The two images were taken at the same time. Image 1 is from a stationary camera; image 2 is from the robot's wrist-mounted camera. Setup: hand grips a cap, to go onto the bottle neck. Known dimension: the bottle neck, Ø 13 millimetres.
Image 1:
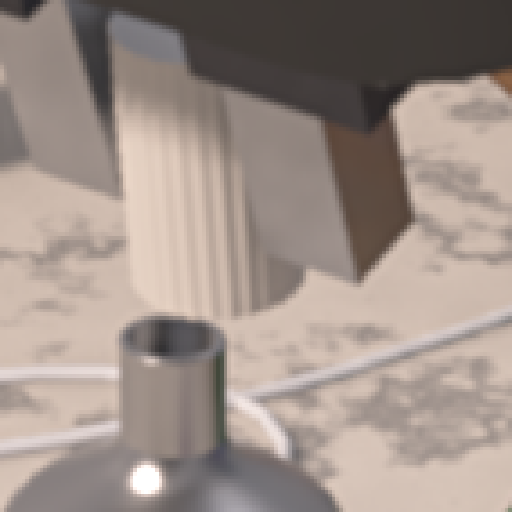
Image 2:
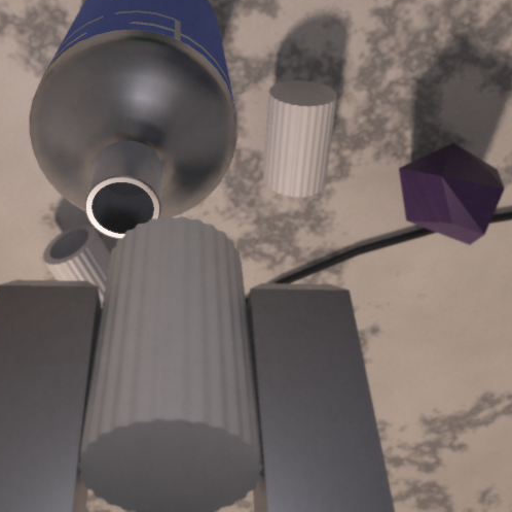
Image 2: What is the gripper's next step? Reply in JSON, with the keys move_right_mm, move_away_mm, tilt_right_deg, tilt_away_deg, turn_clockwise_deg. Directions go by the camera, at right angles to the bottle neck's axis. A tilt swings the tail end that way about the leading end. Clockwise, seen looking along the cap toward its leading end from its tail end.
{"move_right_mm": -9.2, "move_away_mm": -1.8, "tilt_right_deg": 0, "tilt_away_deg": -5, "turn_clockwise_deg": 0}
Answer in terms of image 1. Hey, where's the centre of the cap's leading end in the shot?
(219, 274)
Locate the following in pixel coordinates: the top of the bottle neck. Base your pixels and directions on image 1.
(172, 337)
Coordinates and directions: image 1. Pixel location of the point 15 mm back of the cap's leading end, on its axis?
(211, 155)
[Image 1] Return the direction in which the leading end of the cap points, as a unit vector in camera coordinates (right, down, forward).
[0.00, 0.75, 0.66]
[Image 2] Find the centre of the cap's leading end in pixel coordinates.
(175, 266)
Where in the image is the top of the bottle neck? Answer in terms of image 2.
(122, 208)
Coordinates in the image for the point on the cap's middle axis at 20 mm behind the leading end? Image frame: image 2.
(172, 382)
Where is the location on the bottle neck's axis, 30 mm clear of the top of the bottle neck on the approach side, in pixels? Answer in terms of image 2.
(102, 345)
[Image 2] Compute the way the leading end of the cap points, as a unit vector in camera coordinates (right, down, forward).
[0.01, -0.55, 0.84]
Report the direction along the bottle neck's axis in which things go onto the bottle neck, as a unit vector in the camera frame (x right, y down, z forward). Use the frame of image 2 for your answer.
[-0.01, -0.47, 0.88]
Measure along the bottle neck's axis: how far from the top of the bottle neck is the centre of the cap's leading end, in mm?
12 mm
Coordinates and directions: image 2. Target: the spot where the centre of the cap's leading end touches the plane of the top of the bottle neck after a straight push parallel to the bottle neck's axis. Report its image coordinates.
(175, 221)
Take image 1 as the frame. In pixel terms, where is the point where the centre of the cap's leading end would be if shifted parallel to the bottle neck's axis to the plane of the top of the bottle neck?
(219, 367)
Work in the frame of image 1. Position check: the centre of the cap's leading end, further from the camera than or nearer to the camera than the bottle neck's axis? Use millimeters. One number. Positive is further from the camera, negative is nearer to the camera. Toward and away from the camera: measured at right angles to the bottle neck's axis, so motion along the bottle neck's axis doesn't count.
-8
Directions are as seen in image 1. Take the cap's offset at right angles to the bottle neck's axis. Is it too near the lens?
Yes
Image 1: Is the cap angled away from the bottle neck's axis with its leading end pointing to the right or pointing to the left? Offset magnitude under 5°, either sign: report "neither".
neither
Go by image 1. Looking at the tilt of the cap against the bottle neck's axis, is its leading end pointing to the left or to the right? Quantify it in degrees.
4° right
